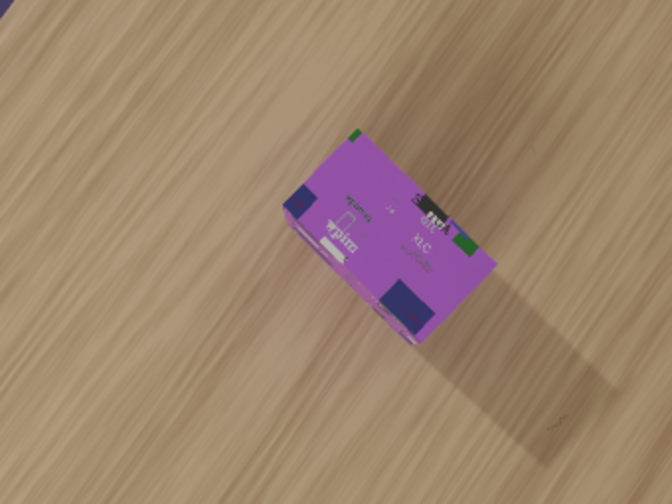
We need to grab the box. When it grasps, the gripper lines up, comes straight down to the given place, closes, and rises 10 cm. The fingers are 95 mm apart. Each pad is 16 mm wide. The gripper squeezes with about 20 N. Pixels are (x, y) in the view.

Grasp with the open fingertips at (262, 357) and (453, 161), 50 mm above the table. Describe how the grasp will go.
It's held firmly, and lifts cleanly.
